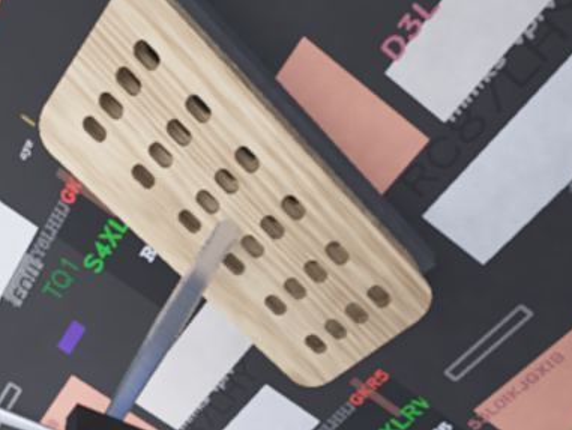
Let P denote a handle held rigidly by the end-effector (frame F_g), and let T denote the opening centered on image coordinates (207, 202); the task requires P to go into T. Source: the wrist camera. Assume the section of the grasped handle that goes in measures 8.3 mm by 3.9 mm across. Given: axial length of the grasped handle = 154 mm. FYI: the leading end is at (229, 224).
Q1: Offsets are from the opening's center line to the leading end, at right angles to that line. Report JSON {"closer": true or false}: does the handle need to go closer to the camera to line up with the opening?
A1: {"closer": true}
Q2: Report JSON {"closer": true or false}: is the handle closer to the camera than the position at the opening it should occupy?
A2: {"closer": false}
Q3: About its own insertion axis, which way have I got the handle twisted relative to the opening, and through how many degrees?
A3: Counterclockwise, through 5 degrees.
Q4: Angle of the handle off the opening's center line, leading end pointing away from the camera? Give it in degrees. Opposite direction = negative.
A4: -15
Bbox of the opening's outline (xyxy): [195, 189, 220, 214]
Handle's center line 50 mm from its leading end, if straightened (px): (219, 278)
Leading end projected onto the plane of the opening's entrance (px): (229, 224)
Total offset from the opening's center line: 10.7 mm
